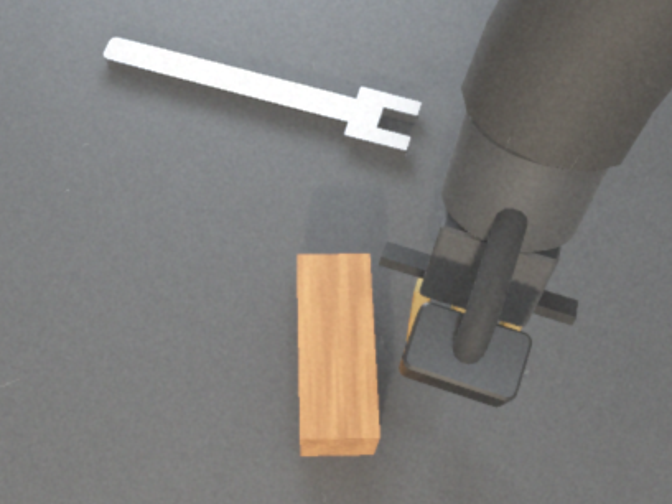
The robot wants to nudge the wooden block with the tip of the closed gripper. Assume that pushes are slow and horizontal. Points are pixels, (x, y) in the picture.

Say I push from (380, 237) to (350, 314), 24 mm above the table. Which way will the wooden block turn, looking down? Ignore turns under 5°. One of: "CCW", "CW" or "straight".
straight
